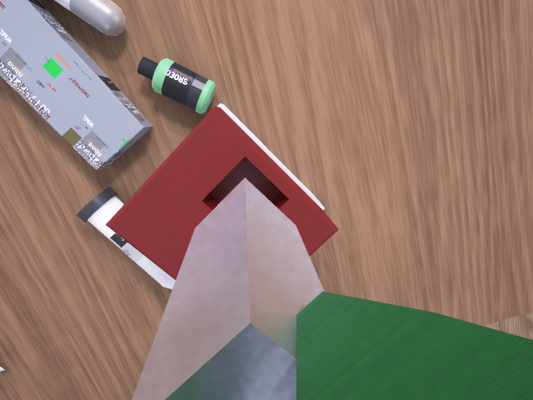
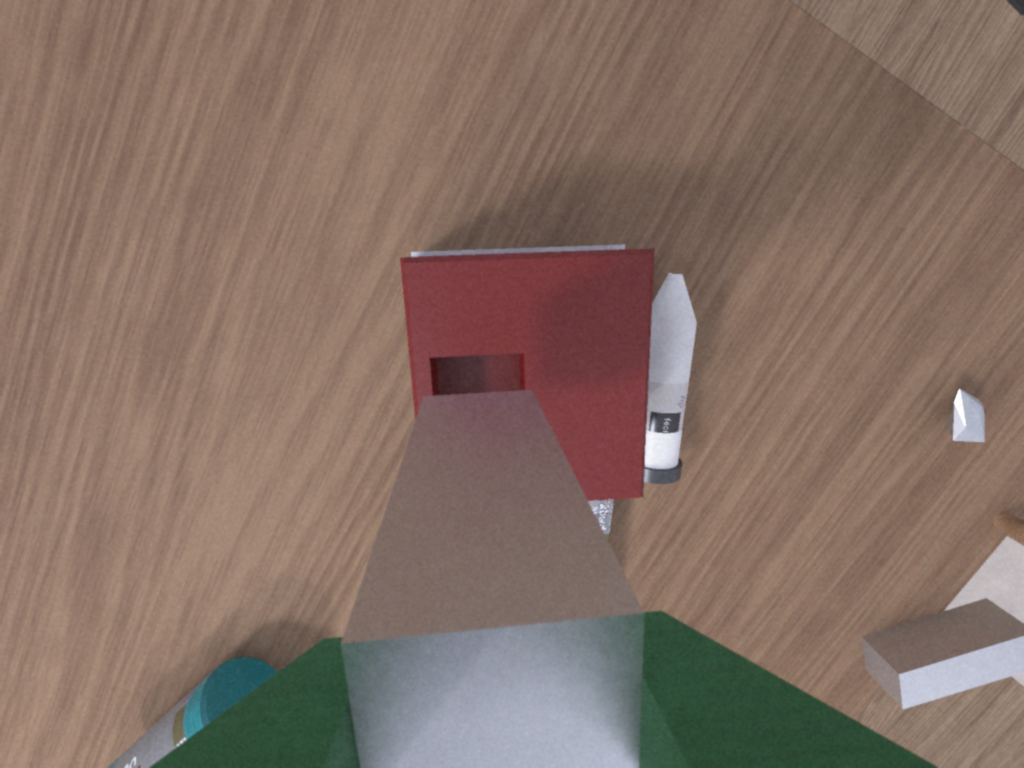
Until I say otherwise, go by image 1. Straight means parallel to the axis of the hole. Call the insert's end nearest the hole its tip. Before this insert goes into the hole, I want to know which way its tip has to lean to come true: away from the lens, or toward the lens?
Away from the lens

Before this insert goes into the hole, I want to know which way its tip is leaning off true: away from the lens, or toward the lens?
Toward the lens

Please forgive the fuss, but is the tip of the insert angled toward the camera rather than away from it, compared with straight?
Yes
